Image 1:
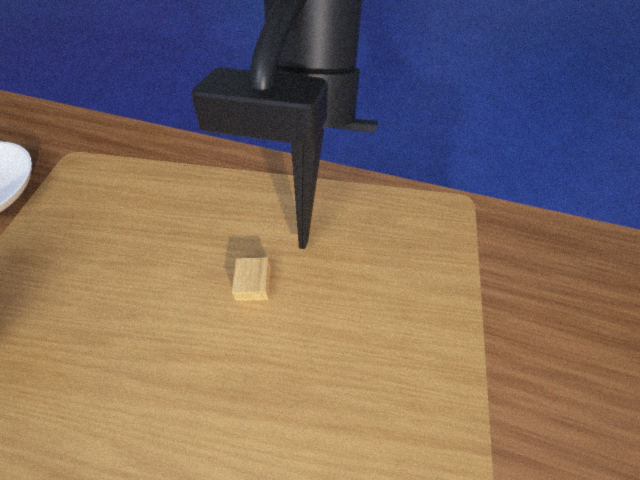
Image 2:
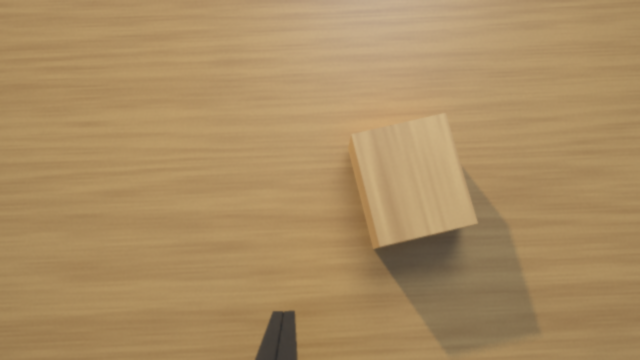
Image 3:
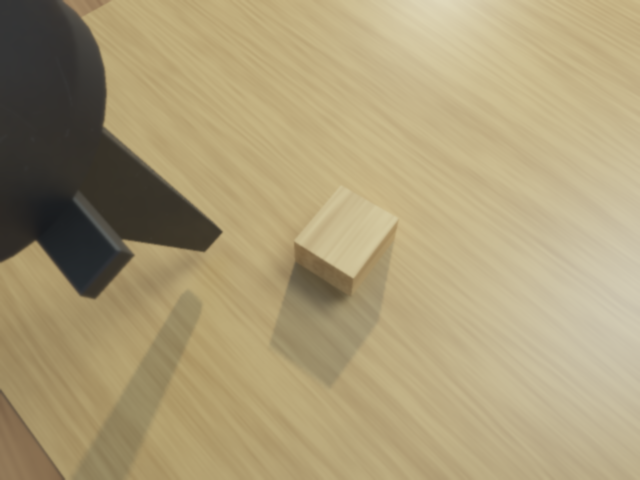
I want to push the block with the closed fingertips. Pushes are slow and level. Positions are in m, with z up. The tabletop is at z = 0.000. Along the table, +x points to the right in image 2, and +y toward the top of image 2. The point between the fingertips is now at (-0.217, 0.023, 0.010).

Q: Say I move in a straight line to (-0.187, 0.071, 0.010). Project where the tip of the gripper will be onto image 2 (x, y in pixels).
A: (383, 162)

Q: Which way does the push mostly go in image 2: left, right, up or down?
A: up

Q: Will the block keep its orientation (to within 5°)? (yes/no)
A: no

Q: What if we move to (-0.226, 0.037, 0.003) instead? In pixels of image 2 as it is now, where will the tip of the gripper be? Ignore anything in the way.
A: (256, 278)
